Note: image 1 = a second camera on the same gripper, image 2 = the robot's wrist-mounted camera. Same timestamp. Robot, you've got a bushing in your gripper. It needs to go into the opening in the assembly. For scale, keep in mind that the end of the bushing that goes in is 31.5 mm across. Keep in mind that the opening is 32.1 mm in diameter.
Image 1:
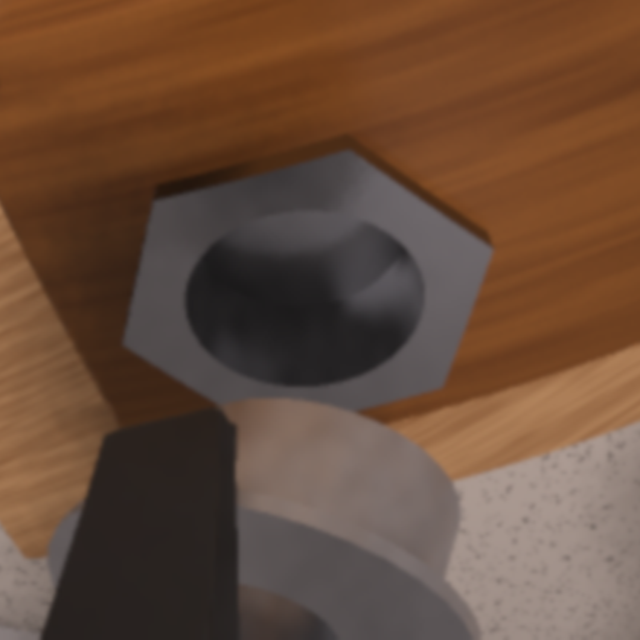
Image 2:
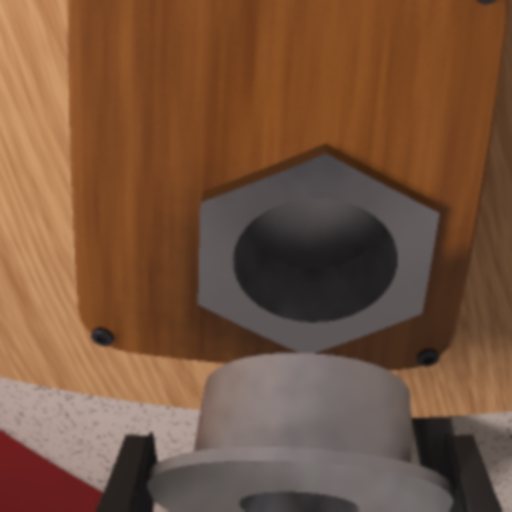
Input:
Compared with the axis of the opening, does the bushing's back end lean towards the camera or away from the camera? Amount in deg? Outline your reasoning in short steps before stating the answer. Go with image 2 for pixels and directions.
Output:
Leading end at (307, 397)
10 mm back along its center line: (303, 452)
If it were straight, that would be at (307, 442)
The difference has a component of 12.3 px away from the camera
At about 3.95 px/mm, that's 12.3 / 3.95 = 3.1 mm
Its back end leans asin(3.1 / 10) = 18° that way, so its leading end points towards the camera
Answer: Away, 18°
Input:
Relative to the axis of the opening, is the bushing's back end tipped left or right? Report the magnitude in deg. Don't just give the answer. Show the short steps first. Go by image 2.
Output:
Leading end at (307, 397)
10 mm back along its center line: (303, 452)
If it were straight, that would be at (307, 442)
The difference has a component of 4.8 px left
At about 6.97 px/mm, that's 4.8 / 6.97 = 0.7 mm
Its back end leans asin(0.7 / 10) = 4° that way, so its leading end points right
Answer: Left, 4°
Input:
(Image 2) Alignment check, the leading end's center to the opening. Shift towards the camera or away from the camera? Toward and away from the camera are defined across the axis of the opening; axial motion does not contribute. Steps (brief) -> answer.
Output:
Image 2: leading end at (307, 397), opening at (315, 264)
Image 1: leading end at (313, 494), opening at (305, 304)
Let g be the gap along the axis, d the offset away from image 2's camera, and s the offset to the right in image 2
s ≈ -2.0 mm
In image 2 it looks 22.6 mm out along the axis: 0.6 g + 0.8 d + 0.01 s = 22.6
In image 1 it looks -0.1 mm across the axis (right is positive): -0.94 d + 0.35 s = -0.1
Solving: g = 38.6 mm, d = -0.6 mm
Answer: Away
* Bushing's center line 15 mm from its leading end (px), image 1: (269, 595)
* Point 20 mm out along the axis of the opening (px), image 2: (317, 327)
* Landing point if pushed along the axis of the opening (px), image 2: (305, 261)
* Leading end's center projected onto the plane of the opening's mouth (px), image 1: (303, 292)
